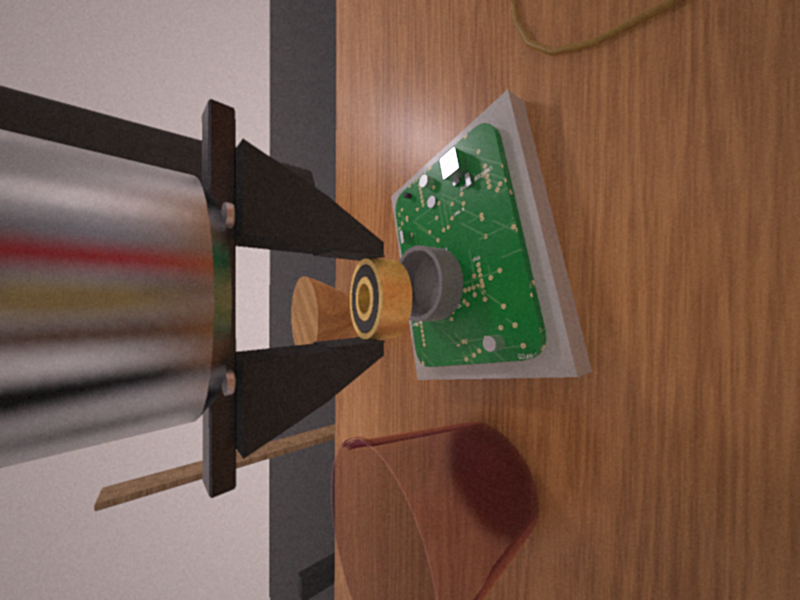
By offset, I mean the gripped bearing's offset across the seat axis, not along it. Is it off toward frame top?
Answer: No
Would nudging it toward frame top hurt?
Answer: No
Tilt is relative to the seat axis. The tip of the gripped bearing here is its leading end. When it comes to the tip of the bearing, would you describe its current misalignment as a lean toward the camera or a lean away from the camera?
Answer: Toward
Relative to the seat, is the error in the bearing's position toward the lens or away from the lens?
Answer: Toward the lens
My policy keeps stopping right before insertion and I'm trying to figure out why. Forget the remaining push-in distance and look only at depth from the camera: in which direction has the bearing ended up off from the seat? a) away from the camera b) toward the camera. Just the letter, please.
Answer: b
